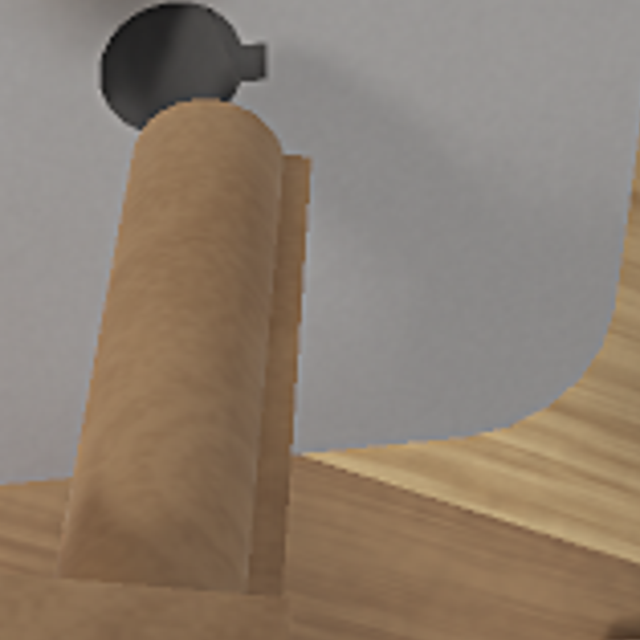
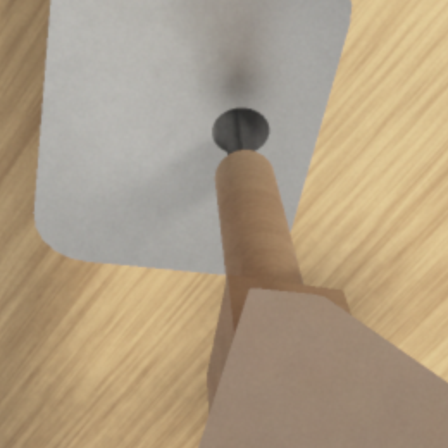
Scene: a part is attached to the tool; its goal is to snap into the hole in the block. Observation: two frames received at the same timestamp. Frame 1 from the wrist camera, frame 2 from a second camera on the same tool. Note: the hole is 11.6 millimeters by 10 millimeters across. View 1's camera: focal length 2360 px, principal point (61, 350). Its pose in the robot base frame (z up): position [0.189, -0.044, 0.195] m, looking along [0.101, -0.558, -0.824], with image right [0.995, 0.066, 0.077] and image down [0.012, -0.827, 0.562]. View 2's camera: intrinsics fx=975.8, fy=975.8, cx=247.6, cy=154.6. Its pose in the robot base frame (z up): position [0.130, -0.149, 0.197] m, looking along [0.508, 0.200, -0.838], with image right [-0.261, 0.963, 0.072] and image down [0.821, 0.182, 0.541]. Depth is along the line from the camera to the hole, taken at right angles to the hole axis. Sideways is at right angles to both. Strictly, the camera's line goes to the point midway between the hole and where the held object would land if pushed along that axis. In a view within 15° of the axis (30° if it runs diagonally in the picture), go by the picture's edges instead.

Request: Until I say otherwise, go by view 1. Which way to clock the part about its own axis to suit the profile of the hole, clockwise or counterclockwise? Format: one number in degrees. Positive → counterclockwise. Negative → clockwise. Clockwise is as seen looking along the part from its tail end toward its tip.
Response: 1

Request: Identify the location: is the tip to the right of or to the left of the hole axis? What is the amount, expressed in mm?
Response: 0.0 mm

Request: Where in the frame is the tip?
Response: (208, 162)

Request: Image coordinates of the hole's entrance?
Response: (171, 69)

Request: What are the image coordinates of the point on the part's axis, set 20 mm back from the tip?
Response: (184, 348)

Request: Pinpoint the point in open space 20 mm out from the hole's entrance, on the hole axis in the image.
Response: (233, 220)

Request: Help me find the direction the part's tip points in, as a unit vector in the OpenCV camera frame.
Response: [0.12, -0.59, 0.80]

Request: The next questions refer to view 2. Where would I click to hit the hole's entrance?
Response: (240, 131)

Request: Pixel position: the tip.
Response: (244, 176)

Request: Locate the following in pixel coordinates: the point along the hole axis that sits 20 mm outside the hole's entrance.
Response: (247, 206)

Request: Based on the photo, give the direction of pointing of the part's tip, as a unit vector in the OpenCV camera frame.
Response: [-0.08, -0.36, 0.93]

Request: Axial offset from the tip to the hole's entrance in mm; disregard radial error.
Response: 12.6 mm

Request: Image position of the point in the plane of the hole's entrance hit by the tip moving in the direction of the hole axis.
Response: (240, 131)

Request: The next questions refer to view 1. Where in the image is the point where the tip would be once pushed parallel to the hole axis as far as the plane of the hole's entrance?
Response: (171, 70)

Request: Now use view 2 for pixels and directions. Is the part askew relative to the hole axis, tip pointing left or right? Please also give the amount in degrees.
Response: left, 2°

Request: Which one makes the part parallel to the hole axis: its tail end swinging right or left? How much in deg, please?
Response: left, 2°
